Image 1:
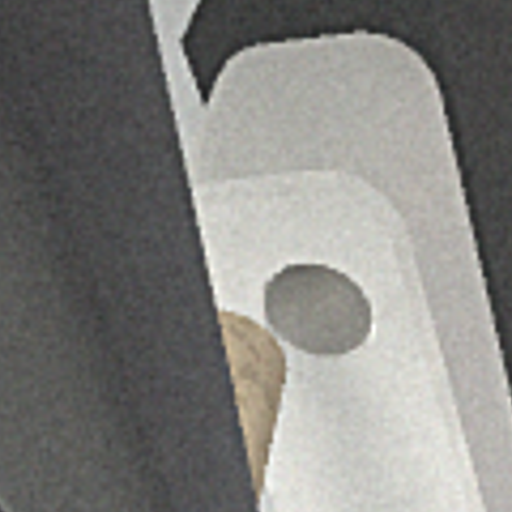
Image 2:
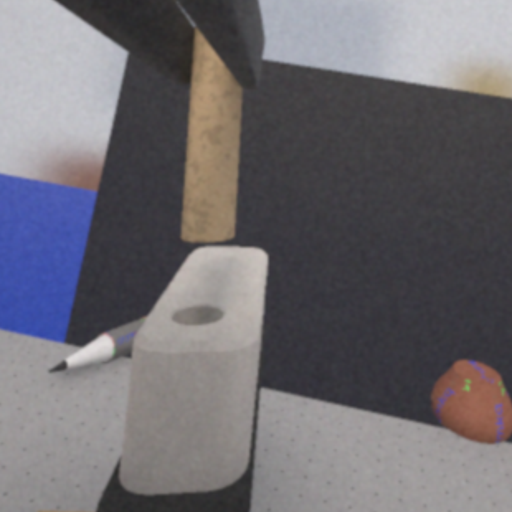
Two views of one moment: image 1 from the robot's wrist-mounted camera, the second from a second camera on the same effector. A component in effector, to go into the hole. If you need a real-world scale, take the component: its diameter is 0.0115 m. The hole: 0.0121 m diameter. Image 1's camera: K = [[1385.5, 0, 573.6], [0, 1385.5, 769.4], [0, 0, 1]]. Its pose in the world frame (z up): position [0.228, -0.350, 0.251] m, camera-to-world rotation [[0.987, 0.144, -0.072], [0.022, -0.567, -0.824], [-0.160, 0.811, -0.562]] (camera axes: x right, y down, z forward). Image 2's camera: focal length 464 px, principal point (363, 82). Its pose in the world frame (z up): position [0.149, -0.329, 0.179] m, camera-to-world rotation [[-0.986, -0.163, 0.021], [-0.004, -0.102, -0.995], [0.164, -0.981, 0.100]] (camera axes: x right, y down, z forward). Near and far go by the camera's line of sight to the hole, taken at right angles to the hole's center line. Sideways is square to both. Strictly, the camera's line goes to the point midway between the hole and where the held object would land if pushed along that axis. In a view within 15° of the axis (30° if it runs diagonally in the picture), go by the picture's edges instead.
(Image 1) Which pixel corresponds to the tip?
(226, 359)
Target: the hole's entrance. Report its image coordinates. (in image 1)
(317, 314)
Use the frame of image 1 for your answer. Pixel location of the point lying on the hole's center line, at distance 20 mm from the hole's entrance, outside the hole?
(283, 435)
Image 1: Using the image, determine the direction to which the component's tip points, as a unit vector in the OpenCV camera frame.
[0.02, -0.83, 0.56]
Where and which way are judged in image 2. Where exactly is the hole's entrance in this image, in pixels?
(198, 313)
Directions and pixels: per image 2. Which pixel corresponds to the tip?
(208, 236)
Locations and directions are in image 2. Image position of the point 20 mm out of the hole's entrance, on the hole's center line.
(206, 230)
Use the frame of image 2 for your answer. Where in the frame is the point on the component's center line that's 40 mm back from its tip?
(218, 62)
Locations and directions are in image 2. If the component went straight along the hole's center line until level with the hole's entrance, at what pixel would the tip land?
(198, 333)
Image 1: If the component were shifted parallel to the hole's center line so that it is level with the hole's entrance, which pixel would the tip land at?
(269, 229)
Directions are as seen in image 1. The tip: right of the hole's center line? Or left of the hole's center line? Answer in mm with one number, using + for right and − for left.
-7.3
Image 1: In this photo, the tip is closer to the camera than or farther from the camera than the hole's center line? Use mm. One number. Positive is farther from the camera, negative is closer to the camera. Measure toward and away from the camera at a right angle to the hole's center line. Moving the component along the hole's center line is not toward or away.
-8.1
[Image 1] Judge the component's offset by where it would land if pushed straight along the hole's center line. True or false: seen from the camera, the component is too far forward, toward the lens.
True
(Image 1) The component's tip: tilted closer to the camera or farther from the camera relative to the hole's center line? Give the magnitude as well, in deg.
0°
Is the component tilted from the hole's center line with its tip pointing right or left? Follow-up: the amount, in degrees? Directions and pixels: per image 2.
Right, 2°
